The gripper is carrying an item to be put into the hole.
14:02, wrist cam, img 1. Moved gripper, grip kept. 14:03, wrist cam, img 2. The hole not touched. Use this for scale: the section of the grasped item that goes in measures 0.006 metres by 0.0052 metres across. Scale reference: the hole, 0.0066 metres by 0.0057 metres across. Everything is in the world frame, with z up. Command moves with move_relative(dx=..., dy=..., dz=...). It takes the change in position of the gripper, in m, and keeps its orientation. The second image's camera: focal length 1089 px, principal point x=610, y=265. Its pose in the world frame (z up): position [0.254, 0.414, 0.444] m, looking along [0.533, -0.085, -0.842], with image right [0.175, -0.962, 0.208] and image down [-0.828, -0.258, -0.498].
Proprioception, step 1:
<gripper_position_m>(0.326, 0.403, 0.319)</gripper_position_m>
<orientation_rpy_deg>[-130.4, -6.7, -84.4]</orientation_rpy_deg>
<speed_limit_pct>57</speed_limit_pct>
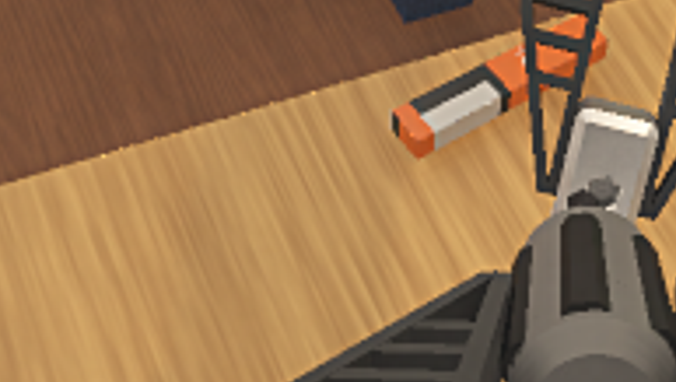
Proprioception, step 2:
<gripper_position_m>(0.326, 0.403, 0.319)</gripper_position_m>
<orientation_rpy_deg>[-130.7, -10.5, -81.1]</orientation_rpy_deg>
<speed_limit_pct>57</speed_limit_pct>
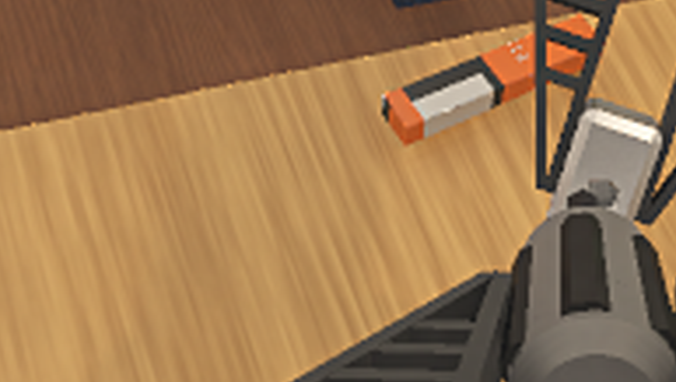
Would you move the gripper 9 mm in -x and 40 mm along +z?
move_relative(dx=-0.009, dy=0.000, dz=0.040)
